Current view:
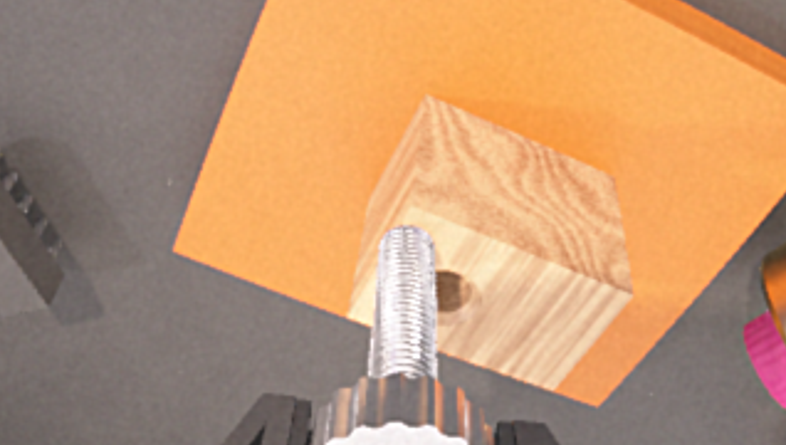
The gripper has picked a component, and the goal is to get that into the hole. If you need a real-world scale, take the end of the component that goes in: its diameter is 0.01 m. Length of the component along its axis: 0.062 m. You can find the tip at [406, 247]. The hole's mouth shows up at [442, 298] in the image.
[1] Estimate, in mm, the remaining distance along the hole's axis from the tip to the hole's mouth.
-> 1.0 mm
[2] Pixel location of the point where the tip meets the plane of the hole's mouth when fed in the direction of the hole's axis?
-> [407, 243]
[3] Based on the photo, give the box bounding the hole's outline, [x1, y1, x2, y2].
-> [413, 277, 471, 319]
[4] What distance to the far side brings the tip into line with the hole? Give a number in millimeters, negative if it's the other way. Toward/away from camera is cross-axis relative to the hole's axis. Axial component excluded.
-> 12.5
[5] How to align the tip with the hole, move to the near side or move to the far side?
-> Far side
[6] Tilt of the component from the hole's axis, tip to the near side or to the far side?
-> Far side
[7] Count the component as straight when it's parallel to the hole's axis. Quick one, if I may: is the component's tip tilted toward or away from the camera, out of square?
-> Away
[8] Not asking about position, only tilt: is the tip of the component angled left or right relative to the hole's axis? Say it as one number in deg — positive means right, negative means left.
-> -3
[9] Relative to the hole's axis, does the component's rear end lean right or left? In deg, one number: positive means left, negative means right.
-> -3
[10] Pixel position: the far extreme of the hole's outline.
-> [440, 319]
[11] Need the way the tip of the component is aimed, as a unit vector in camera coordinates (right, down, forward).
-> [-0.02, -0.45, 0.89]
